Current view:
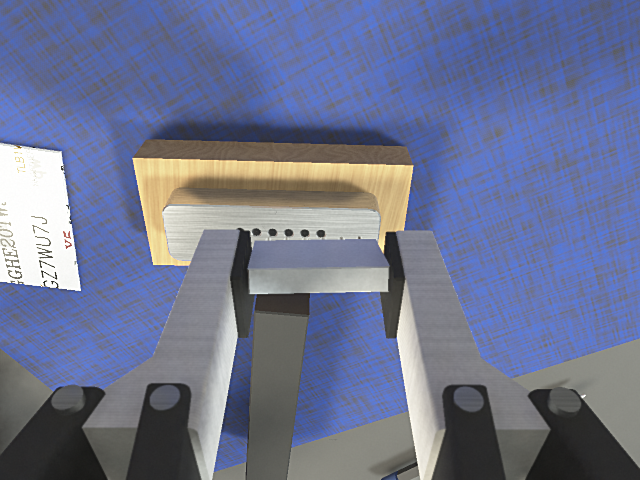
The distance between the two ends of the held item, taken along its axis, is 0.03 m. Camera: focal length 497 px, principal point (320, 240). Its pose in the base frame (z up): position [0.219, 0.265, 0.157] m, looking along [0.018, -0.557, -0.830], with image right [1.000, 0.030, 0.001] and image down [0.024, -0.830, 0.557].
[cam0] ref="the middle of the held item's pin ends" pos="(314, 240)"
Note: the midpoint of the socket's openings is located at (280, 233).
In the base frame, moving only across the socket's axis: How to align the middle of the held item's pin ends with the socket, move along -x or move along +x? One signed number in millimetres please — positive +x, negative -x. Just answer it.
-10.5
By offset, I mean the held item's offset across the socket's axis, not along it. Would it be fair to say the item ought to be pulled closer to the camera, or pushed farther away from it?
pushed
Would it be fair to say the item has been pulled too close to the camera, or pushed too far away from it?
pulled
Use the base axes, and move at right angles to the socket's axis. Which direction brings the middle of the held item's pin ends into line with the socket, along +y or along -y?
-y
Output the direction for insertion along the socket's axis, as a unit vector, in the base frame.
[0.00, 0.00, -1.00]
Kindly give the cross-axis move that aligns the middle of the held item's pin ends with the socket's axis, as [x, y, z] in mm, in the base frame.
[-10.5, -8.2, 0.0]
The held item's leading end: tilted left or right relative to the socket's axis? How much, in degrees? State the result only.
left, 1°
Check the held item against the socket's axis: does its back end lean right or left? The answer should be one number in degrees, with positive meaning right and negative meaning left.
+1
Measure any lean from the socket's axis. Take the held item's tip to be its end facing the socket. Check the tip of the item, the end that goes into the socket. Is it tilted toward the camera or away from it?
Away from it
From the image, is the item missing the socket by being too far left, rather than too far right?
No
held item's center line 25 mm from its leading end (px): (318, 272)
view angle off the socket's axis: 33°
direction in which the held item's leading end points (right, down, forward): [-0.05, -0.30, 0.95]
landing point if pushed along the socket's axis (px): (314, 211)
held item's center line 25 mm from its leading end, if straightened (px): (313, 299)
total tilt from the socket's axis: 17°
